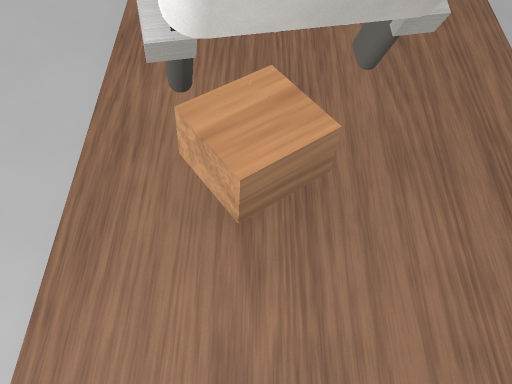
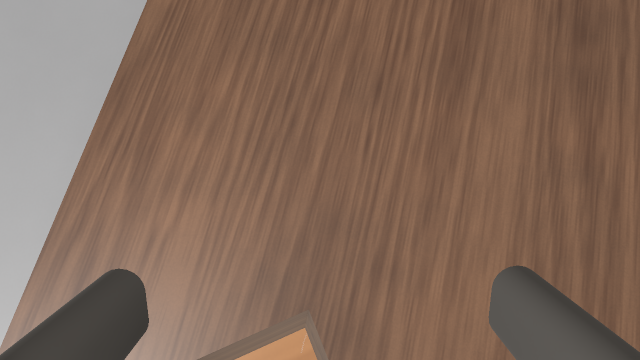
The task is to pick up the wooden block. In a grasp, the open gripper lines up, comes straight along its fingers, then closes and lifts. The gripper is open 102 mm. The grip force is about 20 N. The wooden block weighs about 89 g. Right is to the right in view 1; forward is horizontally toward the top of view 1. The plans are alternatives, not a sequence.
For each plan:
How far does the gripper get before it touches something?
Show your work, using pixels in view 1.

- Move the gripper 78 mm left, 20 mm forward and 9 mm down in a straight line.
Path of the gripper's tip: (274, 63) to (150, 49)
Height above the table: 32 mm to 24 mm
Nothing is in the way.
Answer: All the way

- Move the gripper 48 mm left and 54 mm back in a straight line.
Path of the gripper's tip: (274, 63) to (187, 124)
Height above the table: 32 mm to 32 mm
After 52 mm, a finger hits the wooden block at (310, 99).
Answer: About 52 mm

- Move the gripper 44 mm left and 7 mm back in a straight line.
Path of the gripper's tip: (274, 63) to (201, 68)
Height above the table: 32 mm to 32 mm
Nothing is in the way.
Answer: All the way

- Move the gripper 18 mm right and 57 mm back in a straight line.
Path of the gripper's tip: (274, 63) to (310, 132)
Height above the table: 32 mm to 32 mm
After 13 mm, a finger hits the wooden block at (191, 99).
Answer: About 13 mm

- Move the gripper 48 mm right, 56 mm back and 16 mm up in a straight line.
Path of the gripper's tip: (274, 63) to (373, 110)
Height above the table: 32 mm to 48 mm
After 15 mm, a finger hits the wooden block at (200, 96).
Answer: About 15 mm
